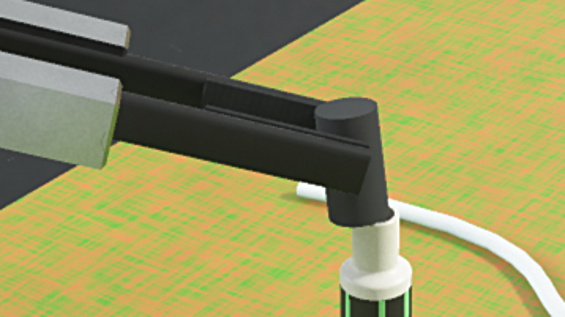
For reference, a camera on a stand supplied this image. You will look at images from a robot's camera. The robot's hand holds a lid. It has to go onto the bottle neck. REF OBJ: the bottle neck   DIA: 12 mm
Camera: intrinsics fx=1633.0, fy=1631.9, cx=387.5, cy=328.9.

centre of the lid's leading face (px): (359, 215)
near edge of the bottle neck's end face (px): (375, 225)
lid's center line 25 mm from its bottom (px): (347, 121)
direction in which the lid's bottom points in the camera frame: [0.11, 0.89, 0.45]
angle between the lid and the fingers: 68°
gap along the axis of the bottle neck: 1 mm
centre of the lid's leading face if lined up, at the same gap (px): (375, 208)
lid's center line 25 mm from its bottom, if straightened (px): (358, 125)
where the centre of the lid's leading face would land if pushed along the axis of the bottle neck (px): (359, 220)
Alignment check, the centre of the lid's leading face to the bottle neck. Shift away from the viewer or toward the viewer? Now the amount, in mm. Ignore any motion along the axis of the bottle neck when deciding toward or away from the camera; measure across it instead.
away, 3 mm
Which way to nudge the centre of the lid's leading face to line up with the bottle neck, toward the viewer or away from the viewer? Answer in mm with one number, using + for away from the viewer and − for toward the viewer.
3
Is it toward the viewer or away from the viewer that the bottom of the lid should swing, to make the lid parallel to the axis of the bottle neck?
away
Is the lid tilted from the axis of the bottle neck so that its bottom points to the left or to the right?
right
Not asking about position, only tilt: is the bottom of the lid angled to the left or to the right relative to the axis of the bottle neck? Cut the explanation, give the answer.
right
